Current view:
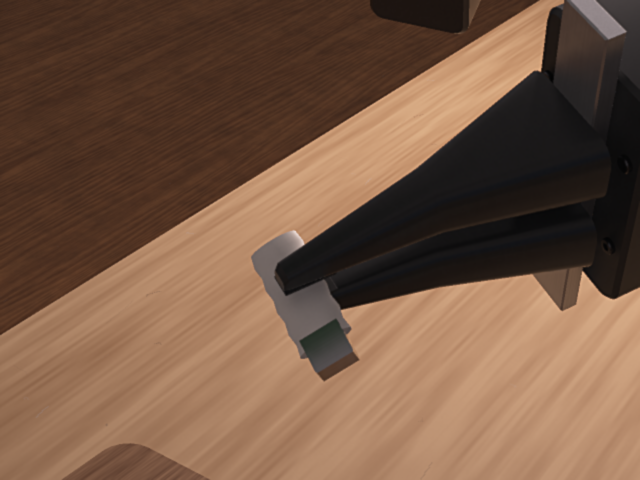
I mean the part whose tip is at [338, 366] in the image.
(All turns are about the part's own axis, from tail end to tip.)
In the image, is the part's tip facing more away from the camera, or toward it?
Toward

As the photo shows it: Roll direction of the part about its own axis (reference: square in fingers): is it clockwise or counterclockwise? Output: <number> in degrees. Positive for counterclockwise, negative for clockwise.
18.6
